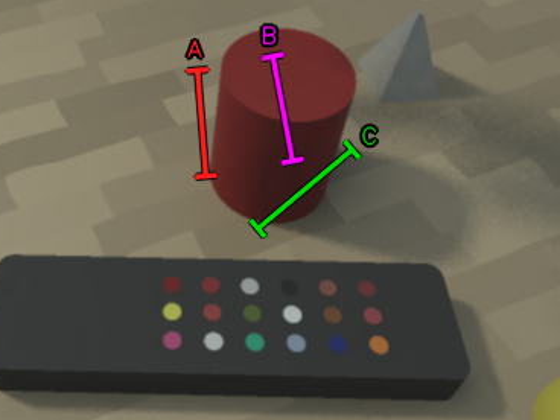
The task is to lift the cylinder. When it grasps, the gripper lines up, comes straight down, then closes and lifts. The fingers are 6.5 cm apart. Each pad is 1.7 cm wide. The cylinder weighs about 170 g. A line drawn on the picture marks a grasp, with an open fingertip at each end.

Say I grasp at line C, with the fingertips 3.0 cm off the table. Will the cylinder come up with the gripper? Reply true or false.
false
